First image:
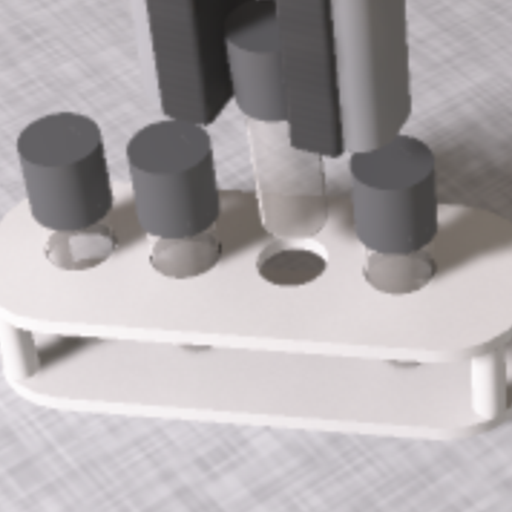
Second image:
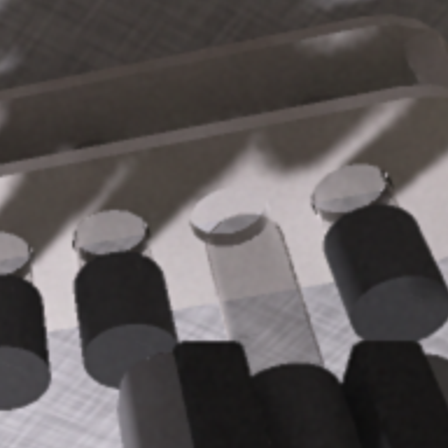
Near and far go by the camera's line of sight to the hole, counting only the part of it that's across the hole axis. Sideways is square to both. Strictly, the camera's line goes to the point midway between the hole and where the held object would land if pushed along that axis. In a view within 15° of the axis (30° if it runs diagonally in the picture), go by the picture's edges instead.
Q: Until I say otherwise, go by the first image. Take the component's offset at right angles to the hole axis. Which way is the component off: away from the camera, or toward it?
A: away
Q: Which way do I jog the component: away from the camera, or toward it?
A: toward
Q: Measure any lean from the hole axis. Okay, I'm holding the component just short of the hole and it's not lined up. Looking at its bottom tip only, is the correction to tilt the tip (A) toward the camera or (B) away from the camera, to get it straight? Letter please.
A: A
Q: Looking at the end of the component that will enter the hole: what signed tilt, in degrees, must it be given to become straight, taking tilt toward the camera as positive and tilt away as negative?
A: 2°
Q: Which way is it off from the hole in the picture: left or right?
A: Right
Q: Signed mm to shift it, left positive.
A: 1.2 mm
